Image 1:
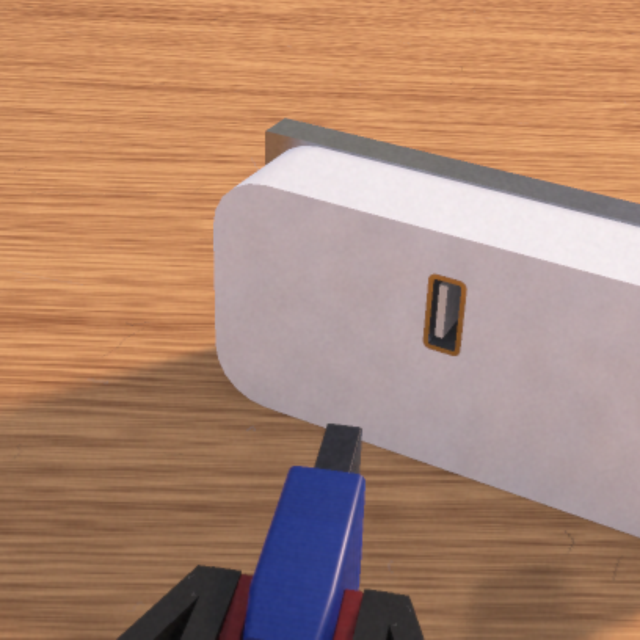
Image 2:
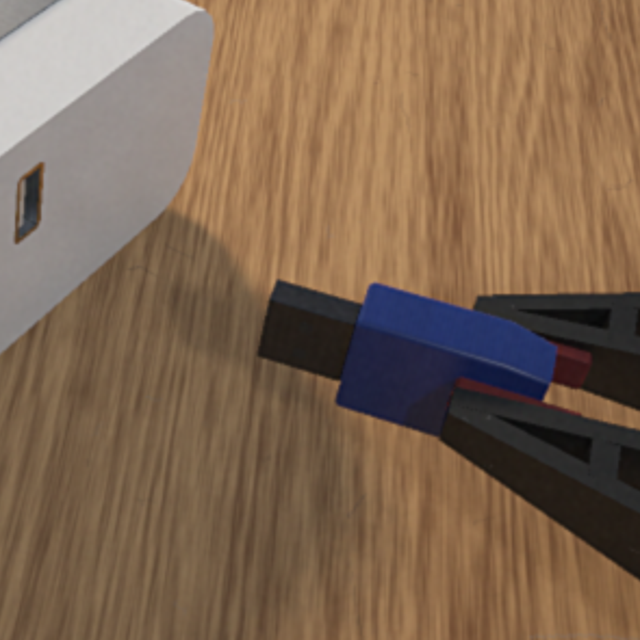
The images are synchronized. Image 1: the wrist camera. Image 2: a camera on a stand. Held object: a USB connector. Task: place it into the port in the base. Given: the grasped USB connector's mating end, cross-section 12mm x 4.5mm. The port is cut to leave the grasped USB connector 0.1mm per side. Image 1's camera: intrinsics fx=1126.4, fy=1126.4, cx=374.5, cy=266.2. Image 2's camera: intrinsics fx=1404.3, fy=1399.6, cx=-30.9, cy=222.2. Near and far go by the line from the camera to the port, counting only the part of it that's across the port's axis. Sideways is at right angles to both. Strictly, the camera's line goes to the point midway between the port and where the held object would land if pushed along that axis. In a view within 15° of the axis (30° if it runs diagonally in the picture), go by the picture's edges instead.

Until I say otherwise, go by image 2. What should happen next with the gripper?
Tilt the USB connector's back end 13.1° toward the bottom of the picture and 11.2° nearer to the camera, pivoting on its tip. Move the USB connector 2.7 mm toward the bottom of the picture and 1.1 mm nearer to the camera. Then guide it straight in.
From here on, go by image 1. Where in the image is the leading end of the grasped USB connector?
(343, 461)
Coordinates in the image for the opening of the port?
(444, 315)
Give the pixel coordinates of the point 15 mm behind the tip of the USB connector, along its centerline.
(321, 542)
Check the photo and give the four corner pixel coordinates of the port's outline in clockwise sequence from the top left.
(433, 278), (461, 286), (454, 351), (427, 343)
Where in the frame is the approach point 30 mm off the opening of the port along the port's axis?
(360, 417)
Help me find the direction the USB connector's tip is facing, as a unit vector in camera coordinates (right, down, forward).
[0.15, -0.48, 0.87]
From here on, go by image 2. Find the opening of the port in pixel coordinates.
(29, 203)
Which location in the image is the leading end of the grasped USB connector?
(266, 317)
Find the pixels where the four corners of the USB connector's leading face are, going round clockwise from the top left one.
(276, 277), (264, 335), (255, 357), (268, 299)
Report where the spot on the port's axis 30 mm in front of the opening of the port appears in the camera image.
(191, 297)
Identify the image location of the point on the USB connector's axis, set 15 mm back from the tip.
(373, 350)
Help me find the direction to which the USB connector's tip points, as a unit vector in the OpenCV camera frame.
[-0.92, -0.28, 0.29]
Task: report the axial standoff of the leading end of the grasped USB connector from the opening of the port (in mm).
40.5
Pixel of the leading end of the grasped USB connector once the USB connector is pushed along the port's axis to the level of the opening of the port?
(40, 189)
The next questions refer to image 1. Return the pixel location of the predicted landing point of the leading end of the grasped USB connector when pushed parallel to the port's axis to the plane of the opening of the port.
(461, 315)
